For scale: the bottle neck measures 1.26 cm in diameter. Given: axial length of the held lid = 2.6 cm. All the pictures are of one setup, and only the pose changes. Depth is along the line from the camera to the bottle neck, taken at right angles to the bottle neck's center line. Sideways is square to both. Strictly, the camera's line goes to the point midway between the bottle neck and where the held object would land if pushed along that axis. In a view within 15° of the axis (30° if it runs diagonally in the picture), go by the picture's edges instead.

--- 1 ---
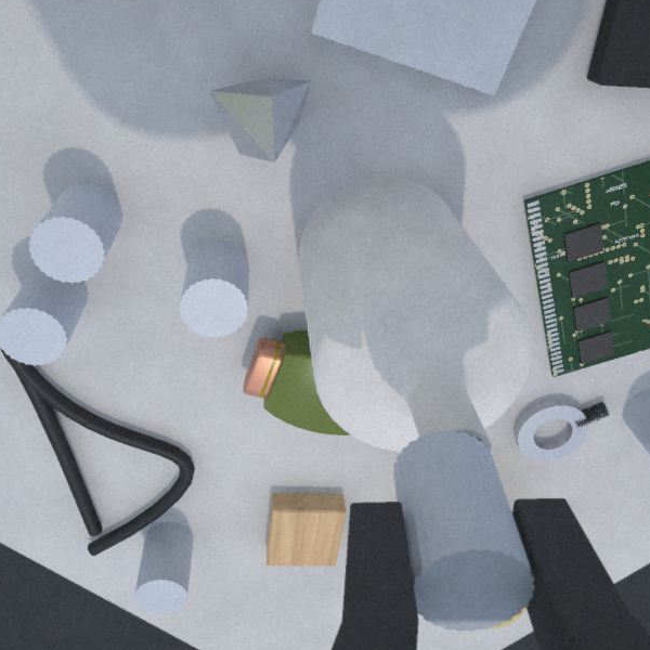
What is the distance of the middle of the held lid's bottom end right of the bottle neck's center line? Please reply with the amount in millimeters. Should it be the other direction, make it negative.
-4
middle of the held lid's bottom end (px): (443, 469)
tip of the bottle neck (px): (460, 455)
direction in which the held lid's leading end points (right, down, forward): [0.00, -0.47, 0.88]

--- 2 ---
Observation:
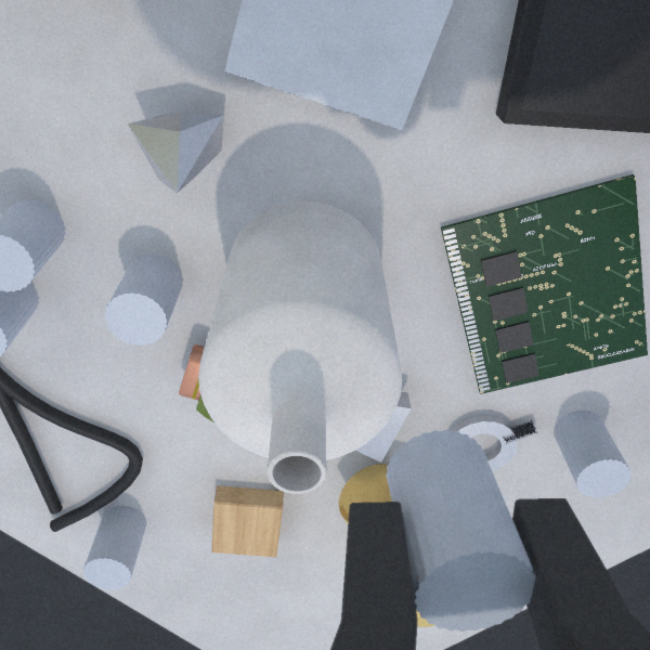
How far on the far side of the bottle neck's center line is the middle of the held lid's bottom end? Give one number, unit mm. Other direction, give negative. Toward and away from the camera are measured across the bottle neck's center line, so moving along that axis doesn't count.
-11
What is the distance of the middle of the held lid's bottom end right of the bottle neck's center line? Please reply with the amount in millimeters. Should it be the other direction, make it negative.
+28
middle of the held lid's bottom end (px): (436, 468)
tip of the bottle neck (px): (296, 473)
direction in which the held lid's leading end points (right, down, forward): [-0.07, -0.49, 0.87]

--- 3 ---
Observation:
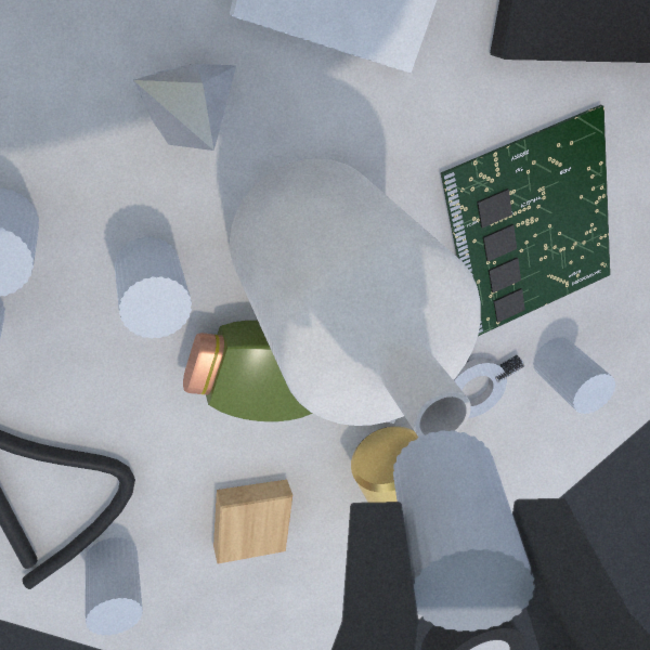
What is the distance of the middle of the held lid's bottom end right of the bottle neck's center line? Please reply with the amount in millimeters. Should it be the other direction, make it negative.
-6
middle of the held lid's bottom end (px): (443, 469)
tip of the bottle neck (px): (443, 417)
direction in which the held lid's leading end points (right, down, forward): [0.00, -0.47, 0.88]

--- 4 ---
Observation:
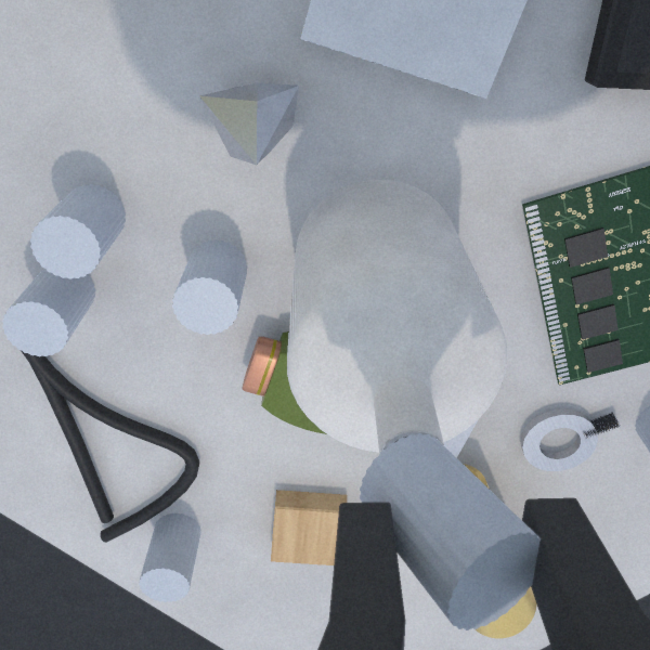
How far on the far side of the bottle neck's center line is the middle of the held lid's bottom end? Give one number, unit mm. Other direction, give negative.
-1
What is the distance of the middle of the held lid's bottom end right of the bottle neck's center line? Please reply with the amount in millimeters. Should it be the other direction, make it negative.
-2
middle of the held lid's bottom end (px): (403, 476)
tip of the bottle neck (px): (412, 456)
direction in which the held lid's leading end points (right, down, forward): [-0.45, -0.39, 0.80]
